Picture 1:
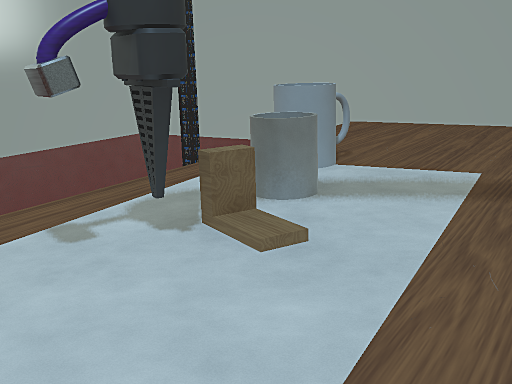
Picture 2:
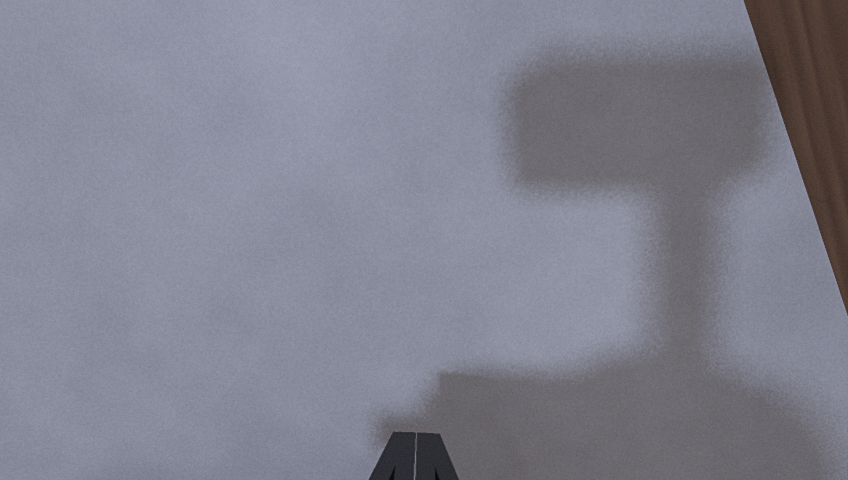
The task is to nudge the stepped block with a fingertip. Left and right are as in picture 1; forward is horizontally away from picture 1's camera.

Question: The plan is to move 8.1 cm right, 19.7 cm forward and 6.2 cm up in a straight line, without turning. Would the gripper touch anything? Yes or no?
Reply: No
